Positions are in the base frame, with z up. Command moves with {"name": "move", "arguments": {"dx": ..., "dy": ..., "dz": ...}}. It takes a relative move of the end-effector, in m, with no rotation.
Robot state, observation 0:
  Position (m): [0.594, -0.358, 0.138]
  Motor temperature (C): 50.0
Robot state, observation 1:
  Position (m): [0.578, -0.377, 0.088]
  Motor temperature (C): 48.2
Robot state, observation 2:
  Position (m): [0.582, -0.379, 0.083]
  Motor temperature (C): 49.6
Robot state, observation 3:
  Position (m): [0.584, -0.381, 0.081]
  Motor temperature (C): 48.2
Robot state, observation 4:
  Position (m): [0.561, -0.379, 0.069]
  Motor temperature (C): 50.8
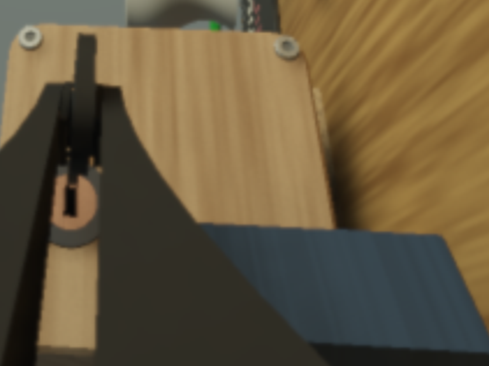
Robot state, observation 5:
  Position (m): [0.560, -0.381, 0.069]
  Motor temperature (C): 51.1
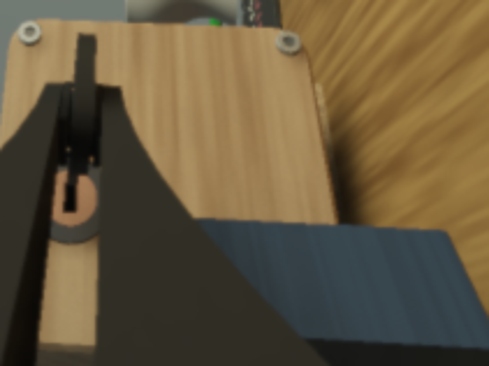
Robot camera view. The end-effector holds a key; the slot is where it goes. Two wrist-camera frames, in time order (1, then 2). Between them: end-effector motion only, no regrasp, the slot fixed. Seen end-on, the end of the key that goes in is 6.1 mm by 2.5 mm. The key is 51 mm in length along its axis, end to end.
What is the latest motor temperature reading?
51.1 C
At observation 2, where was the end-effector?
[0.582, -0.379, 0.083]
